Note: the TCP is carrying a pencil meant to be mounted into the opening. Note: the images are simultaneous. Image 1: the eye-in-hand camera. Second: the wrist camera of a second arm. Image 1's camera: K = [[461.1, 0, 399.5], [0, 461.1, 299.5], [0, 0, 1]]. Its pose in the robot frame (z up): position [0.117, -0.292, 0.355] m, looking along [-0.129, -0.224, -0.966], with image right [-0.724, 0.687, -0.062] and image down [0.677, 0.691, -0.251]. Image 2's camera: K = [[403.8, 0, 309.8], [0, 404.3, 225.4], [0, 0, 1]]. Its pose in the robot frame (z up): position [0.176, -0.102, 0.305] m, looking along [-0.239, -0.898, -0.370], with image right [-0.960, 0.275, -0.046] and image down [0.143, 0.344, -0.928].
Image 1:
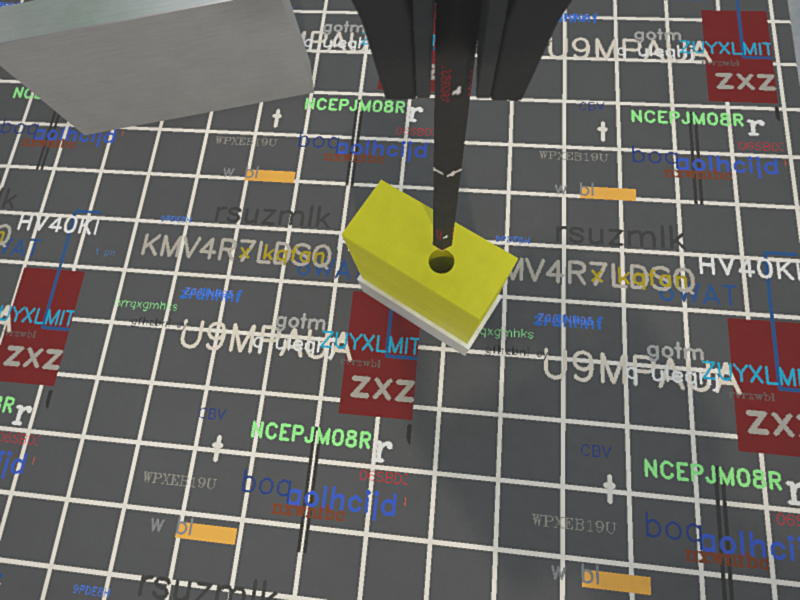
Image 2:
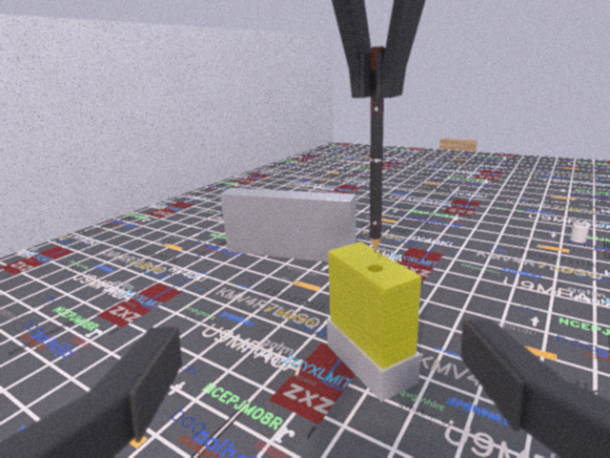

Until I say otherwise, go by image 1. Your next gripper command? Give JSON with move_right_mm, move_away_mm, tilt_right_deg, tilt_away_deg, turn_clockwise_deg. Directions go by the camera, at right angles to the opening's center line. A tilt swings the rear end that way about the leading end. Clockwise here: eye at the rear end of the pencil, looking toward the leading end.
{"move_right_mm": 0.1, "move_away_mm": -0.1, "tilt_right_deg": 0, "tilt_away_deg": 0, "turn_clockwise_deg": 0}
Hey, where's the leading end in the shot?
(441, 251)
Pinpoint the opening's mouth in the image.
(441, 261)
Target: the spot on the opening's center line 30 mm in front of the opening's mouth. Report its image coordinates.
(443, 233)
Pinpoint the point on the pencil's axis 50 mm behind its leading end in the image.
(445, 191)
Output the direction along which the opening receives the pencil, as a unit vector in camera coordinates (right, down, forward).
[0.06, 0.25, 0.97]
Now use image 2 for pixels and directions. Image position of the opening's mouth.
(375, 268)
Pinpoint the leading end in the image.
(375, 252)
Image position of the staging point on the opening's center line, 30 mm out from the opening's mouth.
(375, 229)
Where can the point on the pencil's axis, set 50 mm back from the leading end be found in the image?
(376, 183)
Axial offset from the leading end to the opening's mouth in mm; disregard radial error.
12.1 mm
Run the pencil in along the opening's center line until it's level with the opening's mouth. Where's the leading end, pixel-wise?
(375, 268)
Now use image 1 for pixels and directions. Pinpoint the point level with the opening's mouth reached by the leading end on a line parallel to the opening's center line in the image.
(441, 261)
